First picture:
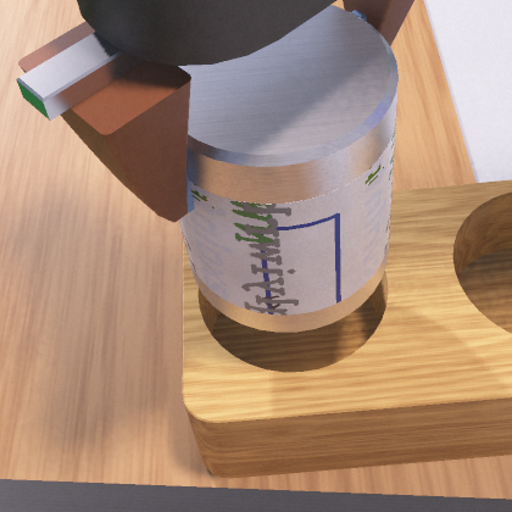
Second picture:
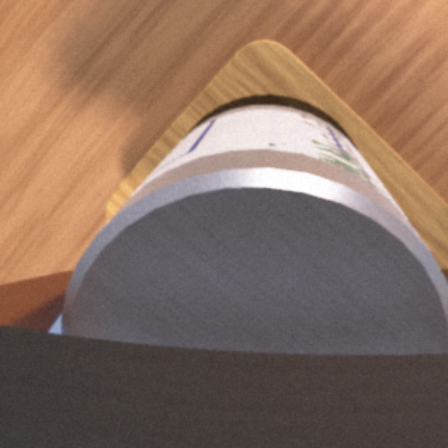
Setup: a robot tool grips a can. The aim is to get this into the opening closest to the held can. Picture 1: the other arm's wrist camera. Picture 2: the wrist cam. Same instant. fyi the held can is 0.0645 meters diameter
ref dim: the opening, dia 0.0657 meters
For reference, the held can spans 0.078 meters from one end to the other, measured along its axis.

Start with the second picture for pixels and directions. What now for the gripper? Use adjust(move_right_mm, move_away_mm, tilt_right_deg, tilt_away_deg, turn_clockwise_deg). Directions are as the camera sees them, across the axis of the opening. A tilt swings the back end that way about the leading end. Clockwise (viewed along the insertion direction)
adjust(0.3, 0.0, 0, 0, 0)
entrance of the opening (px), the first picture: (292, 286)
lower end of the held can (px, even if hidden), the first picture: (288, 249)
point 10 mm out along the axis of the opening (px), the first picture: (290, 269)
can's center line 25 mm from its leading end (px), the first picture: (283, 200)
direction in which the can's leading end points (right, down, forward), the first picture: [0.09, 0.67, 0.73]
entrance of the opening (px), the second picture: (267, 194)
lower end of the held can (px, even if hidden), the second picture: (265, 215)
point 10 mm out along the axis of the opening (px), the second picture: (267, 203)
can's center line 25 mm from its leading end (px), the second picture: (263, 247)
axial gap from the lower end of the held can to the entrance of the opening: 21.9 mm
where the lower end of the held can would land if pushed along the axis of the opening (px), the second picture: (266, 194)
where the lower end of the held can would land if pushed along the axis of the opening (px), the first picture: (291, 286)
